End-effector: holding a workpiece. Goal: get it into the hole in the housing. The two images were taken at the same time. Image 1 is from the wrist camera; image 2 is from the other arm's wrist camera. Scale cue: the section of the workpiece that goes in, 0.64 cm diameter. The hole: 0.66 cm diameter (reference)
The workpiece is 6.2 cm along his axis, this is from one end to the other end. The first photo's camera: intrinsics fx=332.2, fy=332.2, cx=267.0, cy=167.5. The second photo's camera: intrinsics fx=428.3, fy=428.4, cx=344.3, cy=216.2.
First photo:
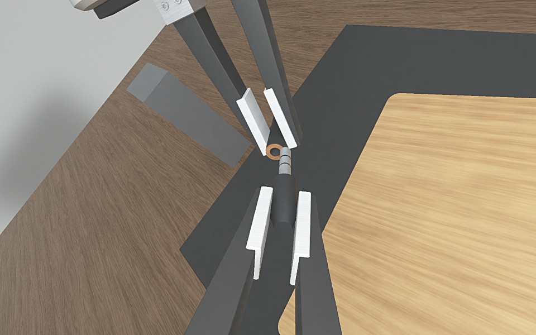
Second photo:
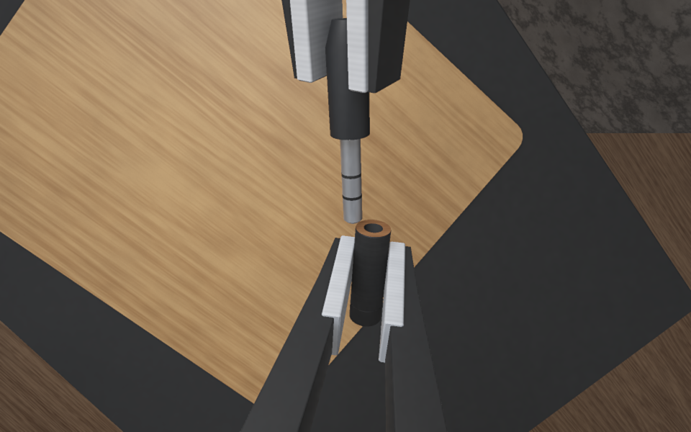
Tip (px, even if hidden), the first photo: [285, 150]
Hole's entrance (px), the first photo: [275, 152]
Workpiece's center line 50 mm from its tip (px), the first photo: [283, 209]
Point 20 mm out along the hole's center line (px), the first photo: [271, 173]
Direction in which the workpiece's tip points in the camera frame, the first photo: [0.06, -0.59, 0.81]
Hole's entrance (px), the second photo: [373, 228]
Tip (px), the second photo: [353, 220]
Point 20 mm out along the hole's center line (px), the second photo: [378, 172]
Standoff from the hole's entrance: 2.2 mm
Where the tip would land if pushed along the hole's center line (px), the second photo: [352, 226]
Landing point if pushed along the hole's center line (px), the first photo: [285, 148]
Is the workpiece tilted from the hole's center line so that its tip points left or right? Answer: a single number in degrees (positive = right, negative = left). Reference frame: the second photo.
5.1
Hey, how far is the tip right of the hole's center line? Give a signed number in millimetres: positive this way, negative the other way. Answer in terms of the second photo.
-7.0
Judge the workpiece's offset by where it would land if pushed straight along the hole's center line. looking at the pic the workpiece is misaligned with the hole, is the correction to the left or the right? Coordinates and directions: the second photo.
to the right
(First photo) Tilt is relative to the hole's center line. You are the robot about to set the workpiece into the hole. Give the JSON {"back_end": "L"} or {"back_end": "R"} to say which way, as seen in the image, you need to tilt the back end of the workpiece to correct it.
{"back_end": "L"}
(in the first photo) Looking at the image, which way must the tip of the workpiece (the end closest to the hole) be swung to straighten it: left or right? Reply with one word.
right
